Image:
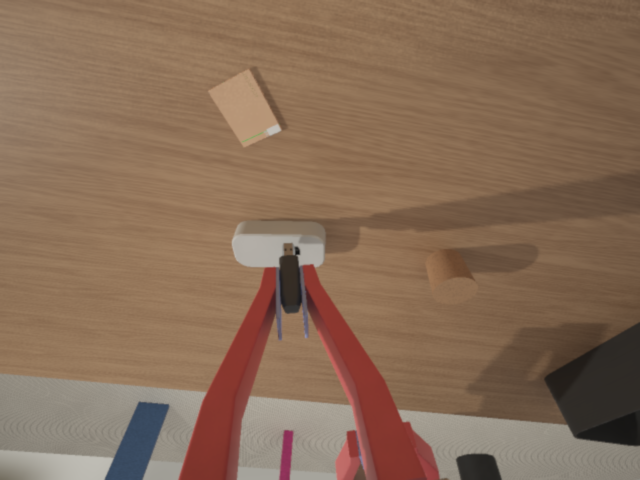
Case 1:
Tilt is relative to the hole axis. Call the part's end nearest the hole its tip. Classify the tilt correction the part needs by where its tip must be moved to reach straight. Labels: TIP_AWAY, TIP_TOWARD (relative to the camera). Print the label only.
TIP_AWAY

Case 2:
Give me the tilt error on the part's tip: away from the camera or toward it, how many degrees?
Toward the camera, 4.8°

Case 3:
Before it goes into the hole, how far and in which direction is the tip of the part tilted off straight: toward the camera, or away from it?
4.8° toward the camera

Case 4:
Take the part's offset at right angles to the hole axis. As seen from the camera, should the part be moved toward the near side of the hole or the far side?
far

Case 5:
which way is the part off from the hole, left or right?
left

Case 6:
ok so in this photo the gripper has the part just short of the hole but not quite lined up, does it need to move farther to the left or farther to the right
farther to the right

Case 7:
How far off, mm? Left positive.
3.9 mm

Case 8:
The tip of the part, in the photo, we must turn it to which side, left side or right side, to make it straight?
right
